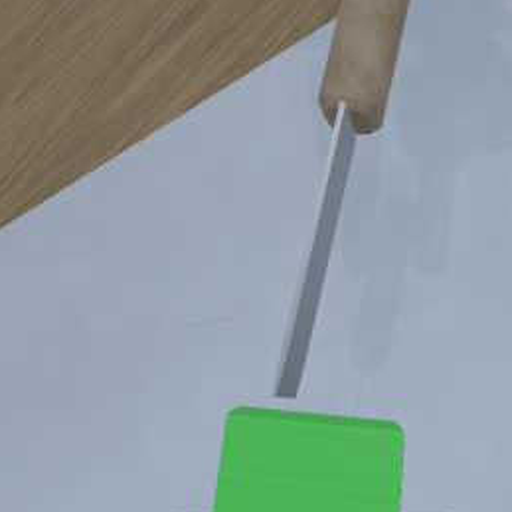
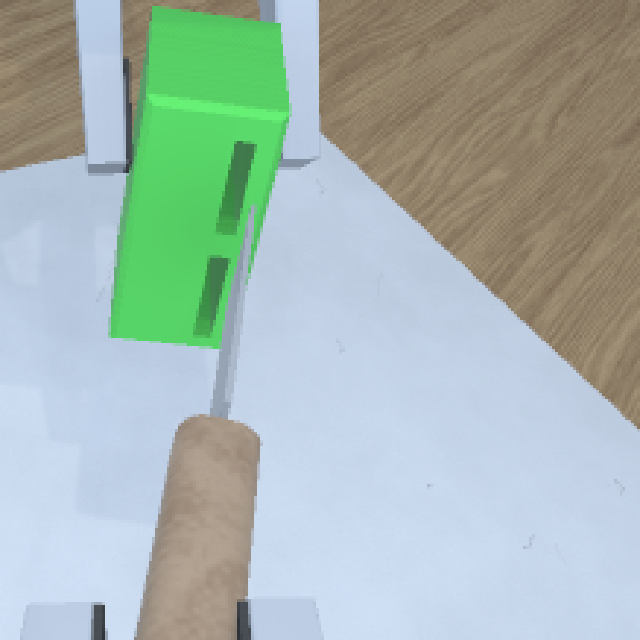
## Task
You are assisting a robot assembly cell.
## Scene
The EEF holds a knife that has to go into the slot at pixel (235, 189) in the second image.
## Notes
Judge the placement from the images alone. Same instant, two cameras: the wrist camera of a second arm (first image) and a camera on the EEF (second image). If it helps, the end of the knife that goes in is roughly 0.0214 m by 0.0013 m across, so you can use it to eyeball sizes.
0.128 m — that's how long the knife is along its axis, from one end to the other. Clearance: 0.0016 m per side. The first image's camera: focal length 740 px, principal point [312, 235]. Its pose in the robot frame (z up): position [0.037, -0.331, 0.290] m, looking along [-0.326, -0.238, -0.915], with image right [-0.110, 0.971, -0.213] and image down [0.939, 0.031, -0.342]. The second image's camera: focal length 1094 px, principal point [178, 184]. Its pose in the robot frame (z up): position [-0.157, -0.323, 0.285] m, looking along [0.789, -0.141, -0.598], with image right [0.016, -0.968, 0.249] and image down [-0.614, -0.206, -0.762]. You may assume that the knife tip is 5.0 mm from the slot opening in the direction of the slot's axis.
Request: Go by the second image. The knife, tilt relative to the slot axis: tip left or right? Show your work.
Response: Tip at [243, 245]
50 mm back along its center line: [221, 402]
If it were straight, that would be at [252, 430]
The difference has a component of 30.1 px left
At about 5.72 px/mm, that's 30.1 / 5.72 = 5.3 mm
Its tail end leans asin(5.3 / 50) = 6° that way, so its tip points right
=> Right

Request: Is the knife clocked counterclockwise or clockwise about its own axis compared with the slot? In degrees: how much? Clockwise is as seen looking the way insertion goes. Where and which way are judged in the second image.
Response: Clockwise, 2°

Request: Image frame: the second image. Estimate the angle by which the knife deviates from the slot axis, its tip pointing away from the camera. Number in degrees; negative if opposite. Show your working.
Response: Tip at [243, 245]
50 mm back along its center line: [221, 402]
If it were straight, that would be at [252, 430]
The difference has a component of 25.3 px closer to the camera
At about 3.85 px/mm, that's 25.3 / 3.85 = 6.6 mm
Its tail end leans asin(6.6 / 50) = 8° that way, so its tip points farther from the camera
=> 8

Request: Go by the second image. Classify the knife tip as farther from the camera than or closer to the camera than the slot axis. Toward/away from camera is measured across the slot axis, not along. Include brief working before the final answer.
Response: The second image: tip at [243, 245], slot at [235, 189]
The first image: tip at [284, 397], slot at [291, 419]
Let g be the gap along the axis, d the offset away from the second image's camera, and s the offset to the right in the second image
s ≈ 1.1 mm
In the second image it looks 11.9 mm out along the axis: 0.61 g + 0.79 d = 11.9
In the first image it looks 4.2 mm out along the axis: 1.0 g - 0.07 d + 0.01 s = 4.2
Solving: g = 5.0 mm, d = 11.2 mm
=> Farther

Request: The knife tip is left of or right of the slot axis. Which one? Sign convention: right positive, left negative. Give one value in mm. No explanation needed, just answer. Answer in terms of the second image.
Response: 1.1

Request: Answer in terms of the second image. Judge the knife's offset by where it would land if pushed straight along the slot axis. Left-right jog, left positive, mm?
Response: 1.1 mm
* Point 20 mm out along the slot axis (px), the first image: [302, 316]
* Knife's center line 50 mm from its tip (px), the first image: [337, 170]
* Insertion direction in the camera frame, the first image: [-0.11, 0.94, -0.31]
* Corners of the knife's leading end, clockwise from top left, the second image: [252, 203], [255, 203], [234, 285], [231, 285]
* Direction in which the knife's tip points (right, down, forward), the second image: [0.13, -0.50, 0.86]
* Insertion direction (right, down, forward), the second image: [0.01, -0.60, 0.80]
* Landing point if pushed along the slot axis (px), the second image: [242, 230]
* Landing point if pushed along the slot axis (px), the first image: [281, 422]

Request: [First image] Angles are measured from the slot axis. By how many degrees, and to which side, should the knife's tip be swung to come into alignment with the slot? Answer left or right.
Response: 7 degrees, right

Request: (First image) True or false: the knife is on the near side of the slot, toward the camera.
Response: False

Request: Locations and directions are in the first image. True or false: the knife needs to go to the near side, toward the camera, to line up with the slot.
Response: True
